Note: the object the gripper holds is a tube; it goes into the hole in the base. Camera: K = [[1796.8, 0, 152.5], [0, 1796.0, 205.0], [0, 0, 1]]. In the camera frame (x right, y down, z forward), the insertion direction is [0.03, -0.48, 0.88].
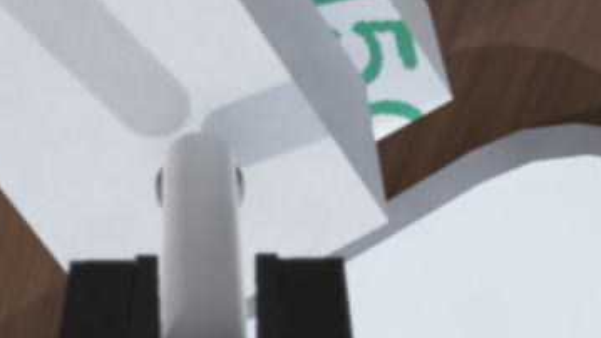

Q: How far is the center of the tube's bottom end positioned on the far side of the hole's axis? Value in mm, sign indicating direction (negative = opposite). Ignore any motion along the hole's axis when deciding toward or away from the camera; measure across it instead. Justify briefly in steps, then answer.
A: Leading end at [198, 164], hole at [199, 188]
Gap along the axis ≈ 3.5 mm
Pushed straight in, it lands at [199, 150]
Its miss has a component of 38.7 px closer to the camera
Scale that way ≈ 8.26 px/mm
Offset = 38.7 / 8.26 = 4.7 mm
Final answer: -4.7
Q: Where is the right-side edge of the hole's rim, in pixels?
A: [245, 189]
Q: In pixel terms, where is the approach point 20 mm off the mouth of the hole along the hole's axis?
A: [197, 284]
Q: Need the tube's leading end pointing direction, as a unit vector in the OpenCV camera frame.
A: [0.01, -0.48, 0.88]
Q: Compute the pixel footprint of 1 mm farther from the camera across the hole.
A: 8.2
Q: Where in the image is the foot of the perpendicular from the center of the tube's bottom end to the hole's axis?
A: [199, 204]
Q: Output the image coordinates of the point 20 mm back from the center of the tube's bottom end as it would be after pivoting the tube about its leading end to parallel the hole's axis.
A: [196, 261]
